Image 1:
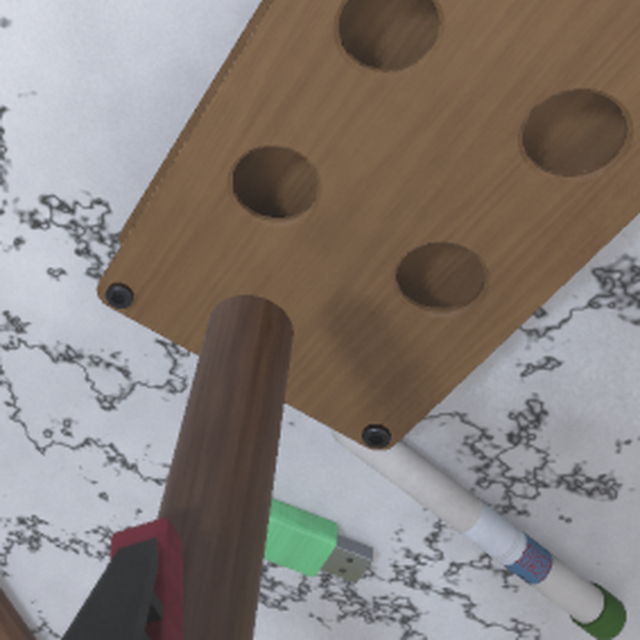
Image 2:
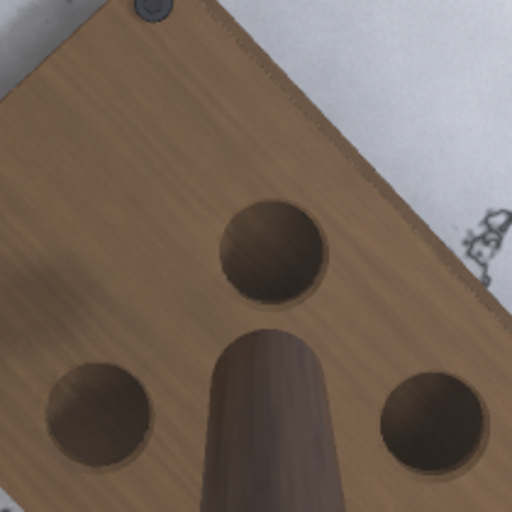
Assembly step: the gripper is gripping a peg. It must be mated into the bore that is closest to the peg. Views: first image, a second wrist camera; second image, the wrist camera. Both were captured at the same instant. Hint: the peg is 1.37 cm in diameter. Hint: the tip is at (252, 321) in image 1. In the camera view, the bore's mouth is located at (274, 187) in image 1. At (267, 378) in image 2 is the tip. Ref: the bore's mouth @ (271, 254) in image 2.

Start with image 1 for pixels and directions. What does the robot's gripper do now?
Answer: It's lined up and straight, so push it straight in.
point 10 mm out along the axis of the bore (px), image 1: (268, 213)
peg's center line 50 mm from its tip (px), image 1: (198, 595)
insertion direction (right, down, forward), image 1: [0.22, -0.50, 0.84]
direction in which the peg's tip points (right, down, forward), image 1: [0.22, -0.50, 0.84]
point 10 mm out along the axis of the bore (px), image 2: (272, 278)
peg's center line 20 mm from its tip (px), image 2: (271, 474)
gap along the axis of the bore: 41 mm
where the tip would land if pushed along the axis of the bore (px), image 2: (264, 256)
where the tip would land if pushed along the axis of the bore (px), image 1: (276, 191)
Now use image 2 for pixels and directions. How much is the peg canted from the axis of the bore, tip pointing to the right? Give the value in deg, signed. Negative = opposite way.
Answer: 0
